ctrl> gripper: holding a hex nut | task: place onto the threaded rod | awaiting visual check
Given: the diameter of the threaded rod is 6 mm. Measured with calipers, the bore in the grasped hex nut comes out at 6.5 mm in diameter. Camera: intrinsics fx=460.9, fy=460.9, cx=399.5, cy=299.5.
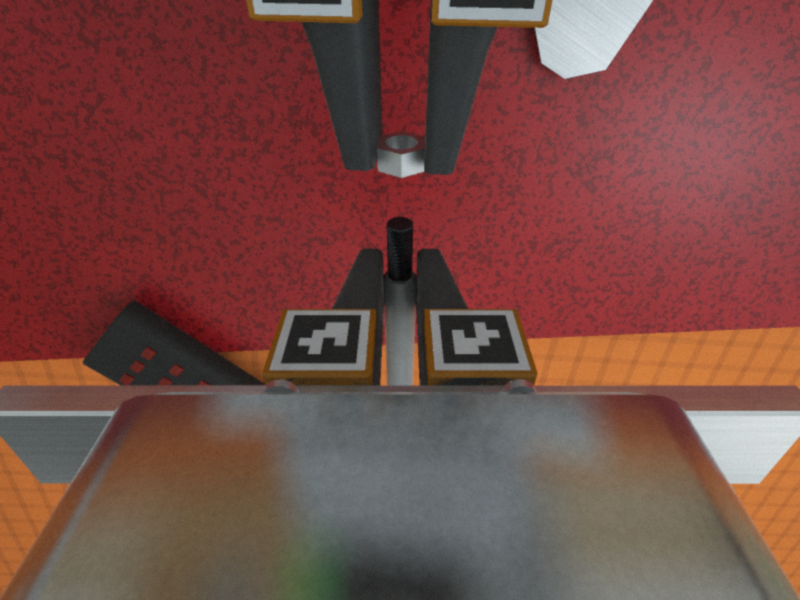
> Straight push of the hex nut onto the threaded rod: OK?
Not yet. Shift the hex nut 4.4 mm nearer to the camera. Then slide it straight on.
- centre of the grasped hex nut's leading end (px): (401,165)
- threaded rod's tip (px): (399,223)
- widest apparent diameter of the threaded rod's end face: 27 px
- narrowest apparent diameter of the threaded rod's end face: 15 px
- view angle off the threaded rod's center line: 57°
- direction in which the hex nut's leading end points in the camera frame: [0.00, 0.73, 0.68]
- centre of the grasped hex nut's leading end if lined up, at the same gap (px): (399,176)
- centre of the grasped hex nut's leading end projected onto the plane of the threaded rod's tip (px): (401,212)
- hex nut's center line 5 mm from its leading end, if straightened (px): (401,142)
